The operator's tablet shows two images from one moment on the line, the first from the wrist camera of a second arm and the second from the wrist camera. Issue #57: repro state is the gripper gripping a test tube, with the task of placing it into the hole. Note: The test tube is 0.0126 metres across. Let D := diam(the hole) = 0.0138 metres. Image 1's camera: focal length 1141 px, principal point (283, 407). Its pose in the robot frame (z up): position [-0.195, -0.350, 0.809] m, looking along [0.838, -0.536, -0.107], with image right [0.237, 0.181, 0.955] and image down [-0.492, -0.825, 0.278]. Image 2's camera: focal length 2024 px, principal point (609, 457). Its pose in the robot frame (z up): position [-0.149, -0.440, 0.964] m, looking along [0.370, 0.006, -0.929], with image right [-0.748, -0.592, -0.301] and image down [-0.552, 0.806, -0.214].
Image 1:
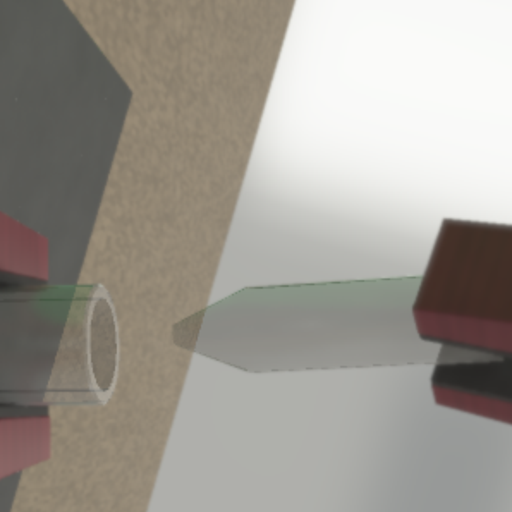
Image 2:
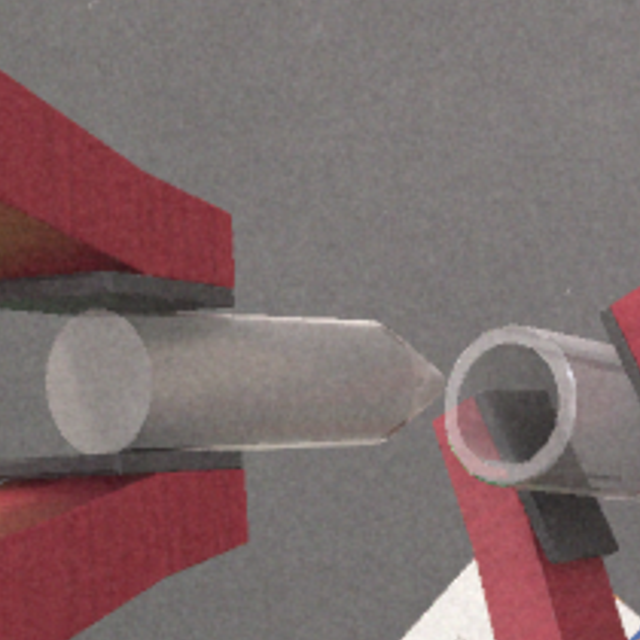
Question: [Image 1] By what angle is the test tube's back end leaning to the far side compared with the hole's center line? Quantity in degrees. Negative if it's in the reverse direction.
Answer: -6

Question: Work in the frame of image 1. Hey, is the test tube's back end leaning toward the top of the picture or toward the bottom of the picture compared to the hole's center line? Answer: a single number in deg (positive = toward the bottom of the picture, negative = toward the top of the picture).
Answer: -2

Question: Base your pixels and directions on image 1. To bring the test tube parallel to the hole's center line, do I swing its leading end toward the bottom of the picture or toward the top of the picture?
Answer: Up

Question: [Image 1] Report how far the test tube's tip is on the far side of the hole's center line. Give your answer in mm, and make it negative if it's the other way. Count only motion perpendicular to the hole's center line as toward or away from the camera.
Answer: 2

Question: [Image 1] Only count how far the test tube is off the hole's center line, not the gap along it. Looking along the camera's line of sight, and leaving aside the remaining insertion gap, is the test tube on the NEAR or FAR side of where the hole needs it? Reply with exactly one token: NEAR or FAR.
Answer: FAR

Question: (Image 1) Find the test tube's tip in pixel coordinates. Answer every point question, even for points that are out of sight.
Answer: (175, 334)

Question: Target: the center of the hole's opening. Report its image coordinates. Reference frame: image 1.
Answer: (103, 344)

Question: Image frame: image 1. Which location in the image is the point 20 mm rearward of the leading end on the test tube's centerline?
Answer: (307, 326)

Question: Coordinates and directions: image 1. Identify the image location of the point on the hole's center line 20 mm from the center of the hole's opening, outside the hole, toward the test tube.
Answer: (237, 342)

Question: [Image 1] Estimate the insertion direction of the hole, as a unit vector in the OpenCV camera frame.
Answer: [-0.99, 0.01, 0.13]

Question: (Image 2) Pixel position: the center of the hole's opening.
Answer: (506, 405)

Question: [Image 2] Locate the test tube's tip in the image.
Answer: (432, 383)

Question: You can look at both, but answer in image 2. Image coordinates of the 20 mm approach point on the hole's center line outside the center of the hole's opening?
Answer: (391, 386)

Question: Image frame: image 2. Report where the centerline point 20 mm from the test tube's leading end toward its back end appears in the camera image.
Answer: (308, 382)

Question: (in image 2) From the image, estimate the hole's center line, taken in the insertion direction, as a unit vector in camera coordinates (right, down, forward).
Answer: [0.54, 0.07, 0.84]

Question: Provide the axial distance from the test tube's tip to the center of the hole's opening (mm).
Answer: 10

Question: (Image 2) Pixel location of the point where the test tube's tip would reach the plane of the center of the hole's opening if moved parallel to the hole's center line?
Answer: (490, 392)

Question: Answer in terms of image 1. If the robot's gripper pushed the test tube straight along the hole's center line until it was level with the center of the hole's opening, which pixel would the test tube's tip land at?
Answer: (108, 335)
